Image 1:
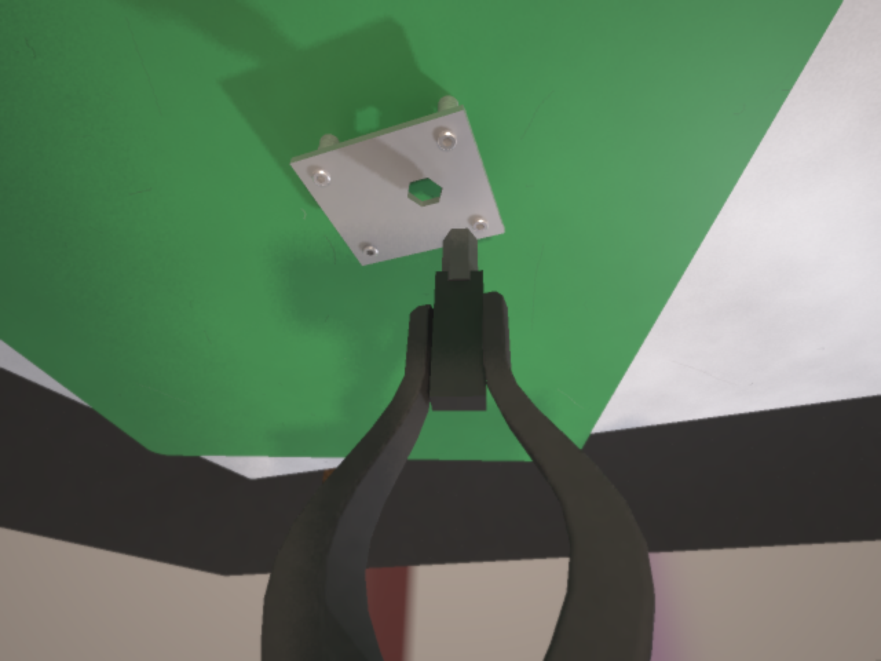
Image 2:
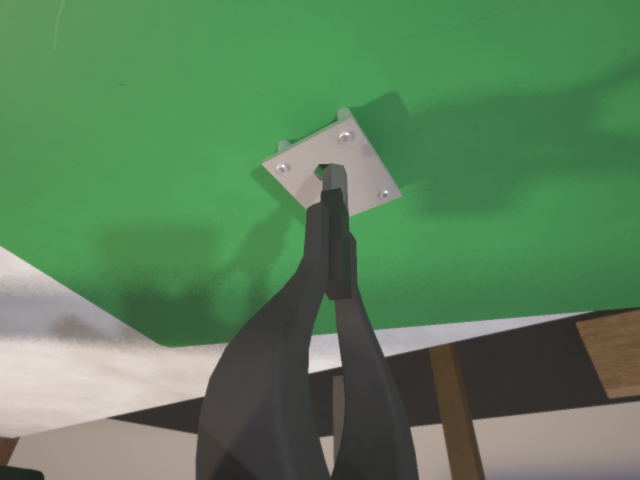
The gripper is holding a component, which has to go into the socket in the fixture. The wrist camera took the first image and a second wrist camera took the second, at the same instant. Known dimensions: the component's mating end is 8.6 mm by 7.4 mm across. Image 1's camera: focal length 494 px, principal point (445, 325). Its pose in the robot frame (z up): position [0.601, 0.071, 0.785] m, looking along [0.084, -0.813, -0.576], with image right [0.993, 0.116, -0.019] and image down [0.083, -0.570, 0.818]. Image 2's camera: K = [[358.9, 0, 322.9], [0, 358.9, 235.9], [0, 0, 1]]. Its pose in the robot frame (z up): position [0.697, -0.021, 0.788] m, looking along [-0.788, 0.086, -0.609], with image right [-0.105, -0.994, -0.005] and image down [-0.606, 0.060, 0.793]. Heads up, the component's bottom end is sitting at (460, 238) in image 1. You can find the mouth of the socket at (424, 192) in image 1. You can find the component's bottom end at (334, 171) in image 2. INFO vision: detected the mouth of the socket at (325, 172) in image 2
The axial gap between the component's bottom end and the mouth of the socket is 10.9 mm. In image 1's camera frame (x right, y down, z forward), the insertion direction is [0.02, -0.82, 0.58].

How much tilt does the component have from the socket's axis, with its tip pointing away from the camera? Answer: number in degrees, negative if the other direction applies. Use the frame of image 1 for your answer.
+1
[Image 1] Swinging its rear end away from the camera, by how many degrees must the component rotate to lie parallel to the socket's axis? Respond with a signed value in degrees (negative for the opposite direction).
+1
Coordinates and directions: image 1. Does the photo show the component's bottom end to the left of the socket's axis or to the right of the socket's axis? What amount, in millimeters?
9 mm right
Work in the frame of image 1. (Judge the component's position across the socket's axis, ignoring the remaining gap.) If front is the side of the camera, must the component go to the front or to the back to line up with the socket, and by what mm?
To the front, 5 mm.
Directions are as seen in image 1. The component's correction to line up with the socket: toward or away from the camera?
Toward
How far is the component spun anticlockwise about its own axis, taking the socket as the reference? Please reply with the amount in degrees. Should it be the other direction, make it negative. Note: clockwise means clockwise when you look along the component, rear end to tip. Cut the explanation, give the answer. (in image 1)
-16
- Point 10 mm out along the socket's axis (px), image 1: (422, 220)
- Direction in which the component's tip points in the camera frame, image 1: [0.02, -0.81, 0.59]
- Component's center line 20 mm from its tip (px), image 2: (335, 216)
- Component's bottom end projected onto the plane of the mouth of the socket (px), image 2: (334, 151)
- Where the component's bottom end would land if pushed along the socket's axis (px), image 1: (460, 209)
